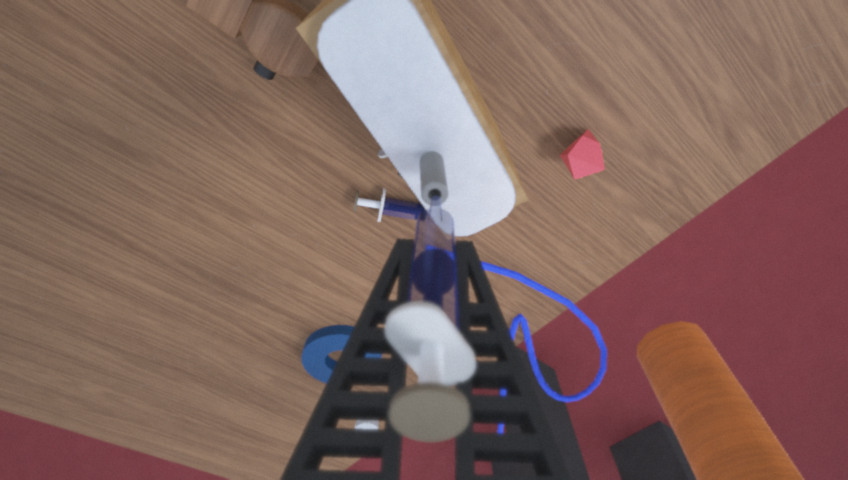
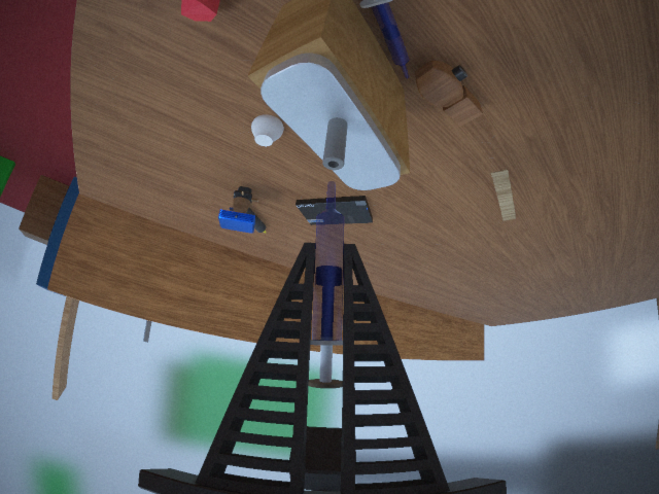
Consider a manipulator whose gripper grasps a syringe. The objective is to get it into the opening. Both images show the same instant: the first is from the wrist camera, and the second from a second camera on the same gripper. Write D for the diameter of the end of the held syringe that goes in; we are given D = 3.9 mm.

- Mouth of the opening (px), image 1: (434, 194)
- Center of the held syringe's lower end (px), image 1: (435, 200)
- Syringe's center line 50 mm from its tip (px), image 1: (432, 304)
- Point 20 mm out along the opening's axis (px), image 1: (438, 229)
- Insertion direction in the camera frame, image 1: [-0.05, -0.59, 0.80]
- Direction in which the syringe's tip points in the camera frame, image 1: [0.01, -0.52, 0.85]
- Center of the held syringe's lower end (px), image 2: (331, 182)
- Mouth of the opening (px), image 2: (333, 164)
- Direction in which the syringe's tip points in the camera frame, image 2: [0.03, -0.96, 0.28]
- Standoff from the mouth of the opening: 7.7 mm
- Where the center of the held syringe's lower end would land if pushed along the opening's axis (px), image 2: (333, 167)
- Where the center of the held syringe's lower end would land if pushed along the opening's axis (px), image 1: (434, 188)
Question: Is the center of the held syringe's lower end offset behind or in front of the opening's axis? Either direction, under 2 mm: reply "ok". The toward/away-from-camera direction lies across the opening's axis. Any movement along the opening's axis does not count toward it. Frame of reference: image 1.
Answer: In front
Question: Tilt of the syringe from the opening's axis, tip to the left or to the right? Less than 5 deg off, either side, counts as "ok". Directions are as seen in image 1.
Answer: ok
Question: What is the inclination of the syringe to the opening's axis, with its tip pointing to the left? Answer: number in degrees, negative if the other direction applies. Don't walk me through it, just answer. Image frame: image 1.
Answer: -3
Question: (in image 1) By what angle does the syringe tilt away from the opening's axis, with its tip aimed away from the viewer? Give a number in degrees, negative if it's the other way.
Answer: 5
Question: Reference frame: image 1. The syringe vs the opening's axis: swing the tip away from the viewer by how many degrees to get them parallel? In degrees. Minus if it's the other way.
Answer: -5
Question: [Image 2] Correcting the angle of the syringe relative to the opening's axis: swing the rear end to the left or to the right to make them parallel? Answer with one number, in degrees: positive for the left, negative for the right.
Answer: 4
